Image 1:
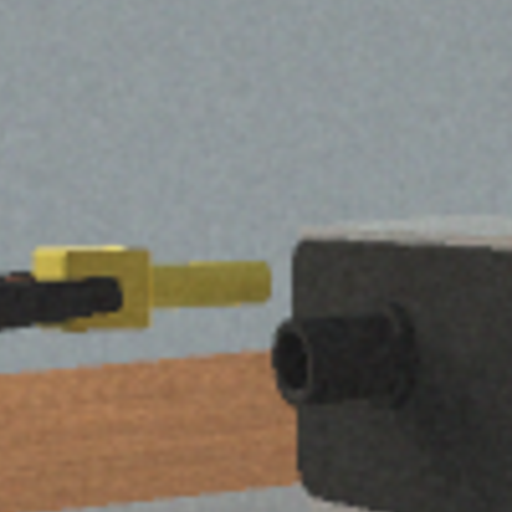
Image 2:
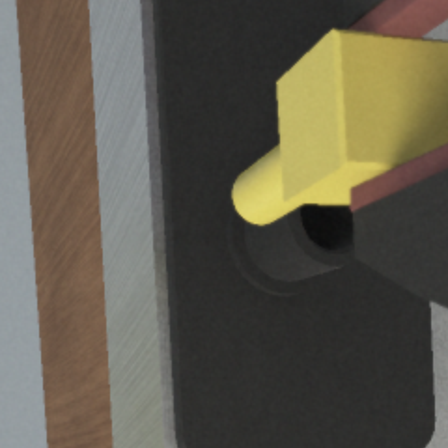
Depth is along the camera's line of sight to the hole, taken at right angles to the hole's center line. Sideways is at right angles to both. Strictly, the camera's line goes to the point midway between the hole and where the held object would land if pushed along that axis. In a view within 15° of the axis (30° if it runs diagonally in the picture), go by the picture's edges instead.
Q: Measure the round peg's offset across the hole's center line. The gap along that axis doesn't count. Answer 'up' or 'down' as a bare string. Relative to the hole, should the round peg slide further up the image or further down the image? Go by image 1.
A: down

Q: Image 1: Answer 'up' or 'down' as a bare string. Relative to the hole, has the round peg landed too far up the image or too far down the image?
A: up

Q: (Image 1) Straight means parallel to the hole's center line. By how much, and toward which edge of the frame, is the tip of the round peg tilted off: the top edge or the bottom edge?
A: 2° toward the bottom edge

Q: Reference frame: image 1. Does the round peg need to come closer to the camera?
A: No.

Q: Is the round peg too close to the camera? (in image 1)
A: Yes.

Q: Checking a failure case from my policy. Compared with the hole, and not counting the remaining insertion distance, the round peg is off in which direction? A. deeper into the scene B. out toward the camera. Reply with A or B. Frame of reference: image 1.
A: B
